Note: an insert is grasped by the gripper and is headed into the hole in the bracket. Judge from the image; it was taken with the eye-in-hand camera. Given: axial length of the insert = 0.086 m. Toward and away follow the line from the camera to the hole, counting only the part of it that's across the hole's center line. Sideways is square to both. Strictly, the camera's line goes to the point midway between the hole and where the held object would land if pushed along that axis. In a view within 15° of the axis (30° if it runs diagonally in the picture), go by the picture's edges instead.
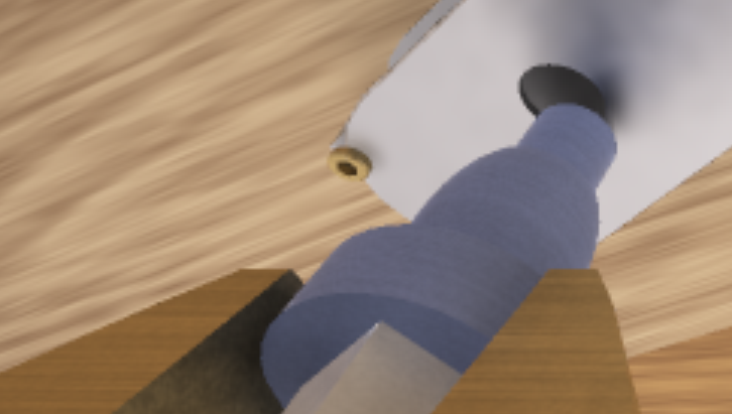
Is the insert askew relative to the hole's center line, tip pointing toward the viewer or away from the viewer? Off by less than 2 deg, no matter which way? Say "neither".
Away

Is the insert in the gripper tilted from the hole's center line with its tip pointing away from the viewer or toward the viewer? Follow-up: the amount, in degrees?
6 deg away

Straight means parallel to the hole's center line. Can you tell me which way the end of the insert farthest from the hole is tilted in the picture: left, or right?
Left

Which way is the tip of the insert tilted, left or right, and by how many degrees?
Right, 5 degrees

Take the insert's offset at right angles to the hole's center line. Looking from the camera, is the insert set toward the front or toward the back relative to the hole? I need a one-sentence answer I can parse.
It is set toward the back.

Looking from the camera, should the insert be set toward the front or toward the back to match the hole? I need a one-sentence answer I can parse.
It should be set toward the front.

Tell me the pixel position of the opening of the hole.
(562, 98)

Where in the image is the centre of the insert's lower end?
(577, 137)

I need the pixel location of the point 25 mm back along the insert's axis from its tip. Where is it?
(514, 232)

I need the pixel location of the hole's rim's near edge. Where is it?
(575, 70)

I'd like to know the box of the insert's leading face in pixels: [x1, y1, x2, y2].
[537, 103, 616, 169]

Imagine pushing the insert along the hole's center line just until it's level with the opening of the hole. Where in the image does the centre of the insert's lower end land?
(584, 122)

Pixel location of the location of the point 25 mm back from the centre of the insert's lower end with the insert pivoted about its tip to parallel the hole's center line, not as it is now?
(524, 251)
